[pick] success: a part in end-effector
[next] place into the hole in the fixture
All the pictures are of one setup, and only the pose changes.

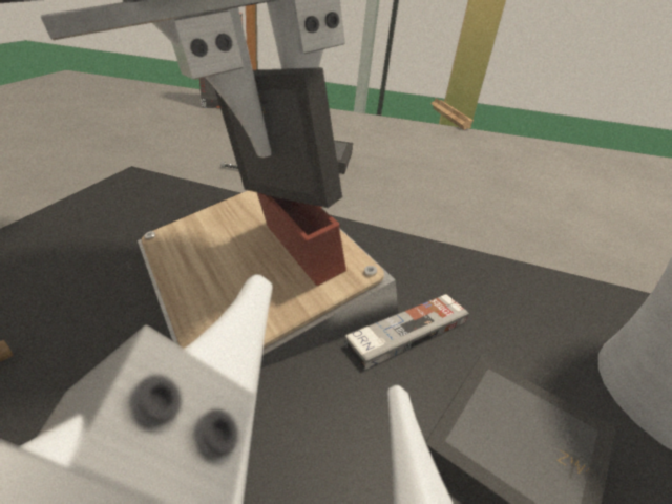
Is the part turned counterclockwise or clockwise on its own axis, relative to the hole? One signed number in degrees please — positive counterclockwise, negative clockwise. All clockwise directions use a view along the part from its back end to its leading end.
23

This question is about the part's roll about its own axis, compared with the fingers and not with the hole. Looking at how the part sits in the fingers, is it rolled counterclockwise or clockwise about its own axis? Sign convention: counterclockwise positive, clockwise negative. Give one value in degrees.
24

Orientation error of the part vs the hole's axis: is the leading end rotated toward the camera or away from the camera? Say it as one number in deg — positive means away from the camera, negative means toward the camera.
-9
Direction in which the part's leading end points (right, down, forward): [0.15, 0.83, 0.54]

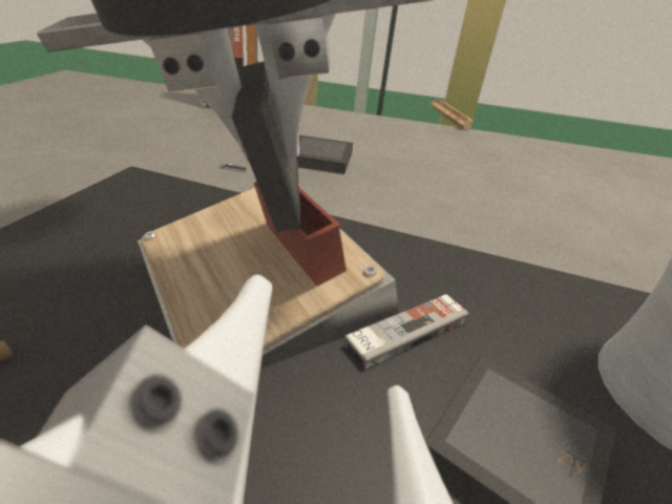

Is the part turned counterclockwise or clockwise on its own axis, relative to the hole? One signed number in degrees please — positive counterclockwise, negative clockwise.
-26

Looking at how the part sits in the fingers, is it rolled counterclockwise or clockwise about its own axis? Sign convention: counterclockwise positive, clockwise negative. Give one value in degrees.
6
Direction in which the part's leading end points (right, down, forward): [0.20, 0.72, 0.67]

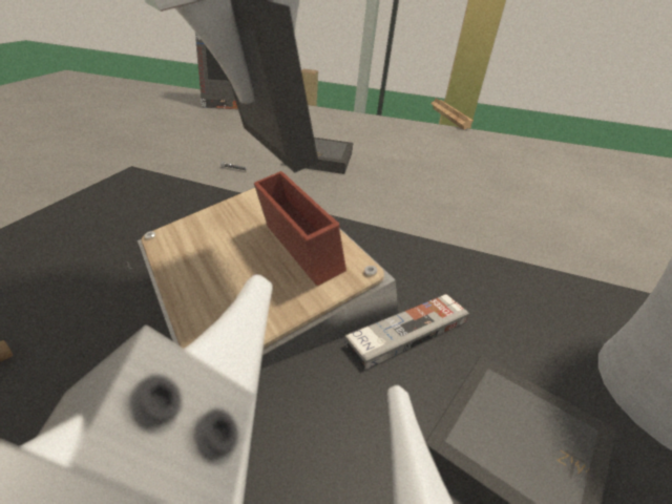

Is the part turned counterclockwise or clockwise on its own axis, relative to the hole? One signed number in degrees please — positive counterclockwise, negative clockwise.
0

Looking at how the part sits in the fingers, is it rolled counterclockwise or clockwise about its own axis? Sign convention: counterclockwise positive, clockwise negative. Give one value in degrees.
0

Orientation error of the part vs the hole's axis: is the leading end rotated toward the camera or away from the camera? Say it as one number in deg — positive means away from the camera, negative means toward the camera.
0
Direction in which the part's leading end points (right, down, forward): [0.14, 0.73, 0.67]
